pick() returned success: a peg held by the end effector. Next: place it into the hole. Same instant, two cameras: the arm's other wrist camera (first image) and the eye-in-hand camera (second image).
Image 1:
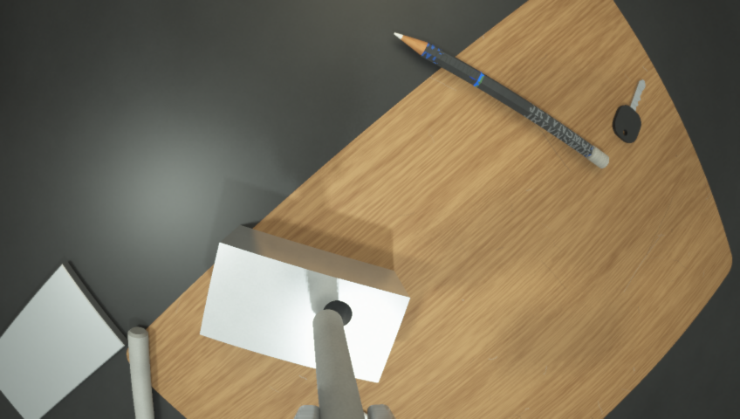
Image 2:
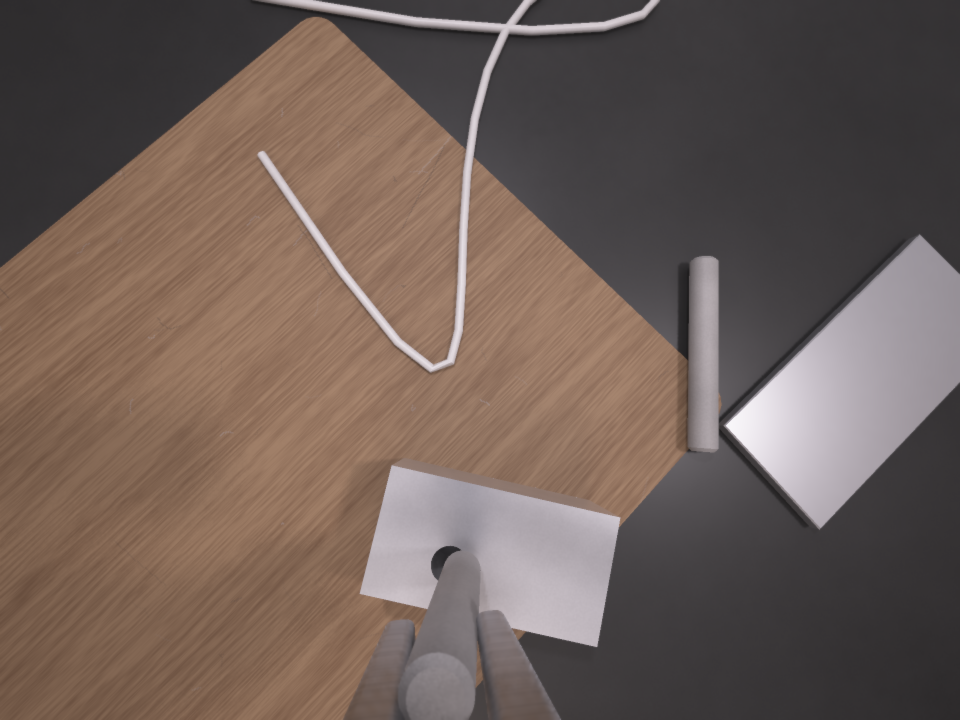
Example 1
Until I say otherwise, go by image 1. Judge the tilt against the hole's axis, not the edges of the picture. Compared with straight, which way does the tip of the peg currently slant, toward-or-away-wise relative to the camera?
Toward the camera
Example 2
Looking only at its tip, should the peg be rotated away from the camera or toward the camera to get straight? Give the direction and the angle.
Away from the camera, 4°
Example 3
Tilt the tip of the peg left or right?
Right
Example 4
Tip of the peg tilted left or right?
Left
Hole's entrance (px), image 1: [337, 314]
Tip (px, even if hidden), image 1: [327, 321]
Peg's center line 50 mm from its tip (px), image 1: [338, 395]
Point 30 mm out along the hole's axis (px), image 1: [340, 346]
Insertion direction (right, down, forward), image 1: [-0.11, -0.14, 0.98]
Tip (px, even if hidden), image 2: [462, 569]
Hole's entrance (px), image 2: [449, 565]
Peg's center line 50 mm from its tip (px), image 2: [452, 619]
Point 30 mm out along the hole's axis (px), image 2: [447, 594]
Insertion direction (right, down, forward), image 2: [-0.05, 0.13, 0.99]
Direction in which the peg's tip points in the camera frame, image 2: [0.01, 0.19, 0.98]
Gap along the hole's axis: 7 mm
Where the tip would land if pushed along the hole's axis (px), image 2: [462, 563]
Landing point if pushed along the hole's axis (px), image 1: [327, 314]
